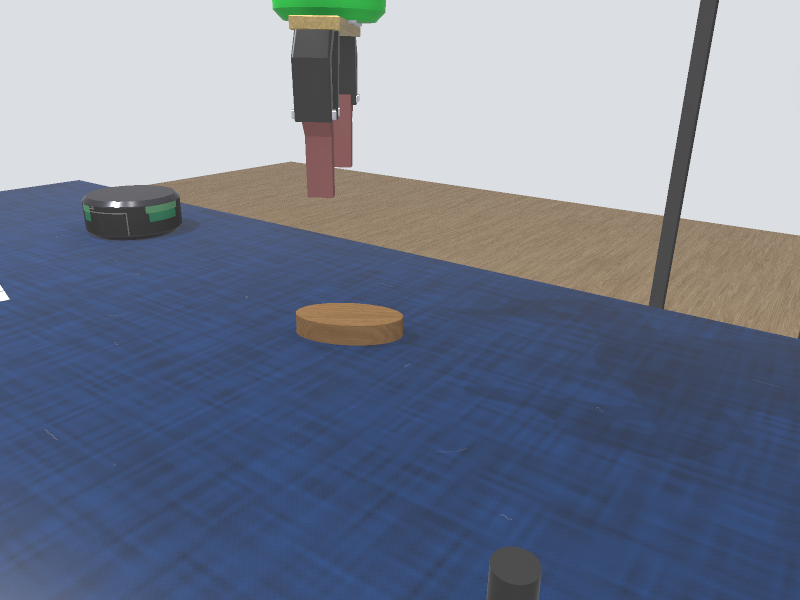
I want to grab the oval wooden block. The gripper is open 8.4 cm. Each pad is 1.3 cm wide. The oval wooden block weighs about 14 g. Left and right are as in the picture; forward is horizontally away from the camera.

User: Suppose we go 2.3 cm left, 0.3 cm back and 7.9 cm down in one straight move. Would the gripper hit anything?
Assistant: No
